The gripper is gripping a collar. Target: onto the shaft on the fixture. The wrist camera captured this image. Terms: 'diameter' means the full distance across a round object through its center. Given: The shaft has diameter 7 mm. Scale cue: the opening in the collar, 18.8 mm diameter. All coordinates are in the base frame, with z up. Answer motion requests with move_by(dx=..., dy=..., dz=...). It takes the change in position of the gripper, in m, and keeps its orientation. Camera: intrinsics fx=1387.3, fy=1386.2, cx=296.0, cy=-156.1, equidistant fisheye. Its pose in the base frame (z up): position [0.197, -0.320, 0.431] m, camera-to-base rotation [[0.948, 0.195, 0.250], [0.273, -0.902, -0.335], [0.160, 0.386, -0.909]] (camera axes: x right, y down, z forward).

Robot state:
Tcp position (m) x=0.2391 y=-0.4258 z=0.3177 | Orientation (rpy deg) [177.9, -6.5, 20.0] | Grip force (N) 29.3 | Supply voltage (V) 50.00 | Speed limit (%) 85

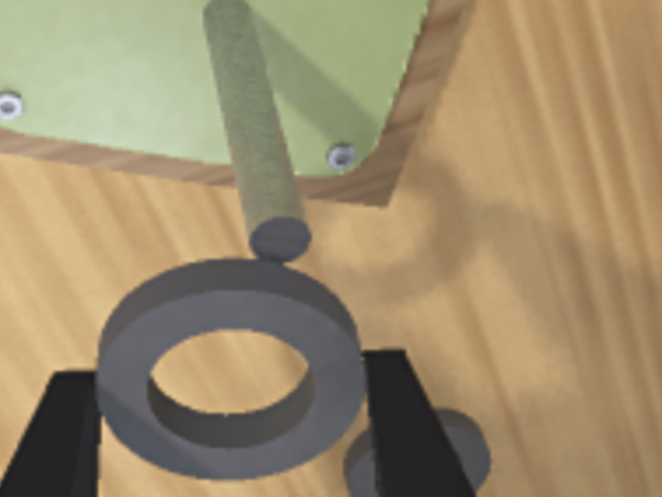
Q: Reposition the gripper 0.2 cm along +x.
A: move_by(dx=0.0020, dy=0.0000, dz=0.0000)

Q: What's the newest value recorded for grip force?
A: 29.3 N
